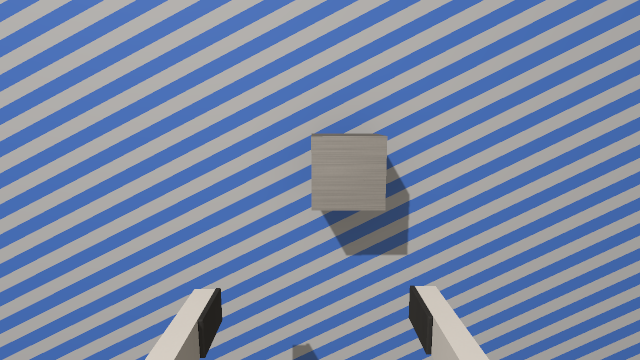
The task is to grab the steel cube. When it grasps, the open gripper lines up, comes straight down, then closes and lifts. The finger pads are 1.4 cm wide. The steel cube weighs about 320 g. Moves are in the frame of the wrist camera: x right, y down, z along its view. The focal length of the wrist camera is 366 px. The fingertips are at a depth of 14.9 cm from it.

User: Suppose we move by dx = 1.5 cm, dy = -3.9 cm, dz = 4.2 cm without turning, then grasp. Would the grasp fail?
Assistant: No

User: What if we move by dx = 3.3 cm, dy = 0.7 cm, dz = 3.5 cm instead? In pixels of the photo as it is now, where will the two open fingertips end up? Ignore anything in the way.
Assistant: (306, 294) and (458, 292)

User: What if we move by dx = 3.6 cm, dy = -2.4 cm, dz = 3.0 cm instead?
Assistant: (312, 232) and (467, 231)
